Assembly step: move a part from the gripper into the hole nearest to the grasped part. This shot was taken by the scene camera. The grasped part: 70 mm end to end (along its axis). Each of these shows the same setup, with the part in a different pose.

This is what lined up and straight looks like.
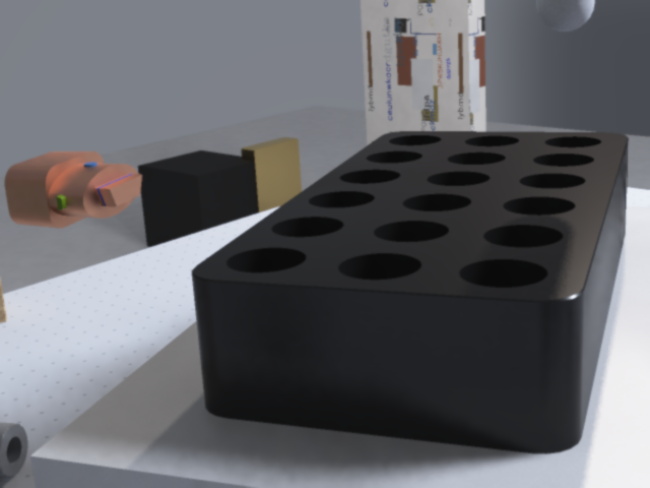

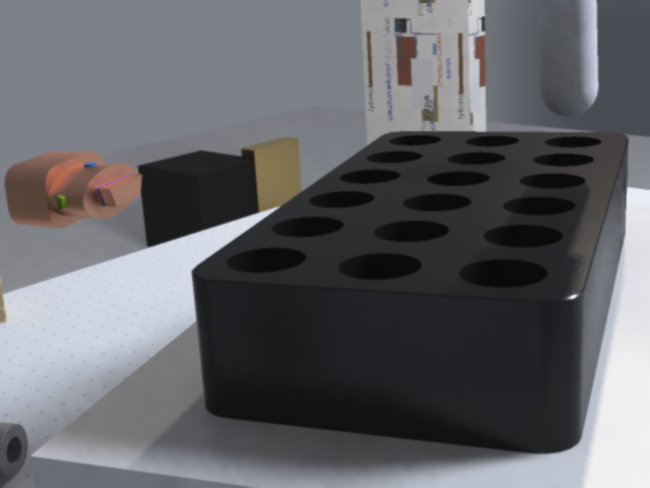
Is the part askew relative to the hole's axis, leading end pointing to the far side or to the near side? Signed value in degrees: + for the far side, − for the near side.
-1
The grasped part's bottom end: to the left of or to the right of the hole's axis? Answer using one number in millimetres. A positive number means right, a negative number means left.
1.7
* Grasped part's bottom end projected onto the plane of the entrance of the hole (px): (569, 161)
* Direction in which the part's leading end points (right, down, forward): [0.10, 0.96, 0.28]

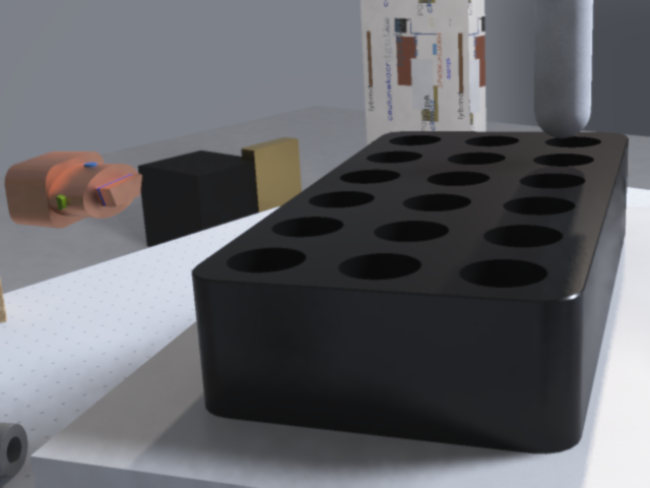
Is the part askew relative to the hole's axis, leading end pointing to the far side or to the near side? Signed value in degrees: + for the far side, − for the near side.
0
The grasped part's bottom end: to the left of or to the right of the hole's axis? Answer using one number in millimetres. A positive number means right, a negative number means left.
-0.5
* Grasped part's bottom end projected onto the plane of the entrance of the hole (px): (561, 159)
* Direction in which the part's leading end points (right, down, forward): [0.06, 0.95, 0.30]

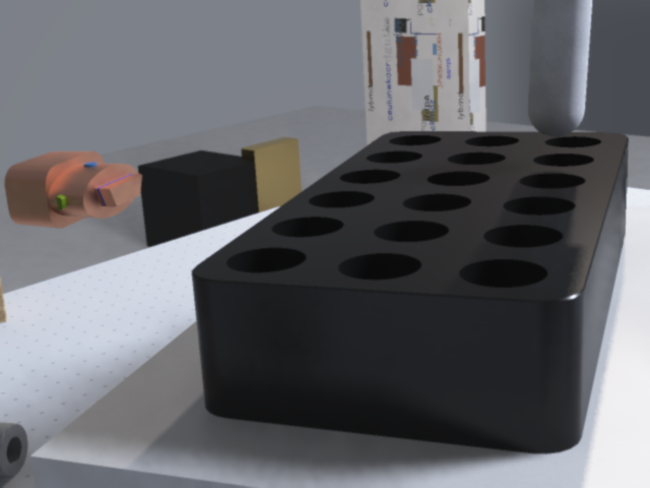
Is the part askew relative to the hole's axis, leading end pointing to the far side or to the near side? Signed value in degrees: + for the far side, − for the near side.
2
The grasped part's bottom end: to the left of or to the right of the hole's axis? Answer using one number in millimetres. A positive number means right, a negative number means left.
-2.8
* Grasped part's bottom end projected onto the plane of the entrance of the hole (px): (554, 162)
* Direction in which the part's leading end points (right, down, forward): [0.02, 0.94, 0.34]

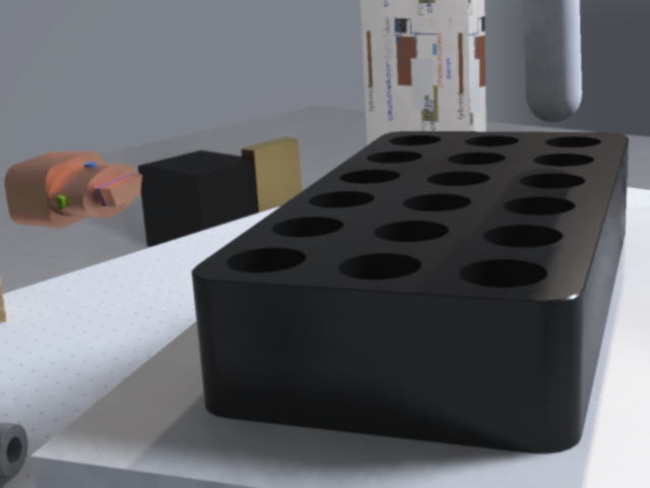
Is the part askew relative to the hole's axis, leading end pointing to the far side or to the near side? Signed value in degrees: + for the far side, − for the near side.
3
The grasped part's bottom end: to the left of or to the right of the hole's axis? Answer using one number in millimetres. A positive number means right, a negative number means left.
-2.8
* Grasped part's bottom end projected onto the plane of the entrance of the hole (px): (554, 156)
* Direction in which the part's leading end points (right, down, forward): [0.11, 0.94, 0.32]

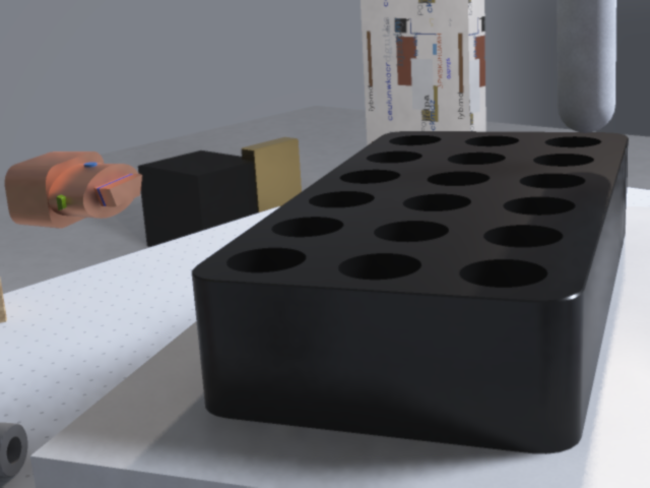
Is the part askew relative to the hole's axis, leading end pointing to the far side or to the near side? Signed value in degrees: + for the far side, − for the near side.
-3
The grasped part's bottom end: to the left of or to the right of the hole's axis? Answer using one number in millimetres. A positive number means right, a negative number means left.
6.5
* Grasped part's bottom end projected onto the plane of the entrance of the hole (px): (585, 162)
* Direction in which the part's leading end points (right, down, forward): [0.06, 0.97, 0.23]

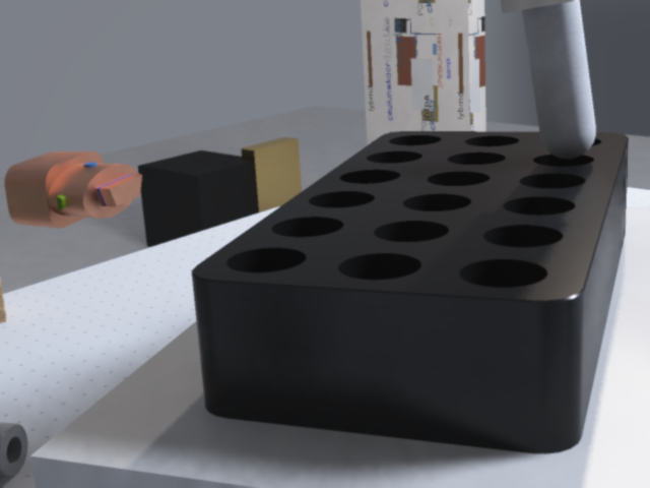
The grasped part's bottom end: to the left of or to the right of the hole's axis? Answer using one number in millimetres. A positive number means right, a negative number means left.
2.3
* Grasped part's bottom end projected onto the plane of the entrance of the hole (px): (571, 158)
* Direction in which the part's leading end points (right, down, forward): [0.20, 0.94, 0.28]

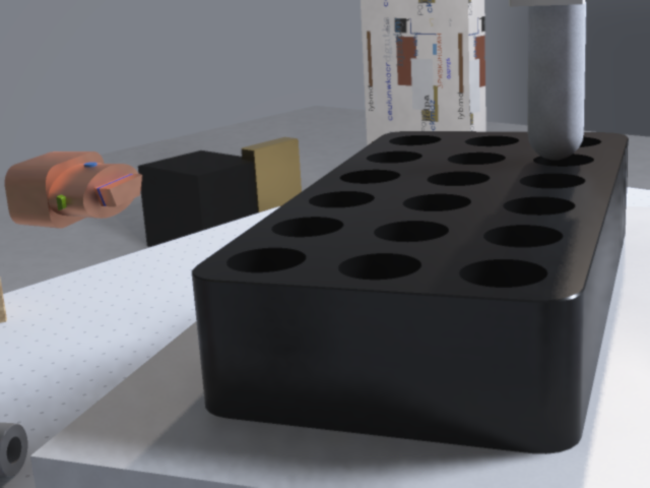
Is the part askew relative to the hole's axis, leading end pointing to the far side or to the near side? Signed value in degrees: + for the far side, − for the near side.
0
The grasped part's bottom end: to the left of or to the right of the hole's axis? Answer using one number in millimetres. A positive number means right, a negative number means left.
-2.4
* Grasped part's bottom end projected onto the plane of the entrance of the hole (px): (555, 159)
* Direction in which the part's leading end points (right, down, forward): [0.06, 0.95, 0.29]
